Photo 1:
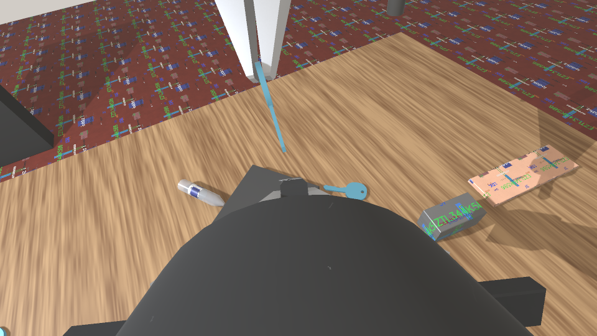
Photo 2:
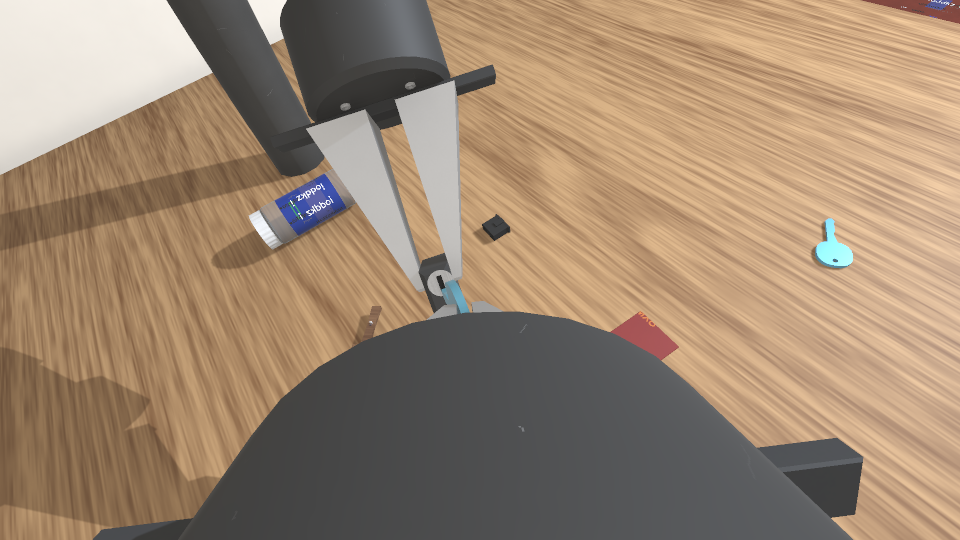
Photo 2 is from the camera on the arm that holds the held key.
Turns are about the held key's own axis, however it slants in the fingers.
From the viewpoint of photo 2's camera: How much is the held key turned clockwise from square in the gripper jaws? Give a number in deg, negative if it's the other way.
-12
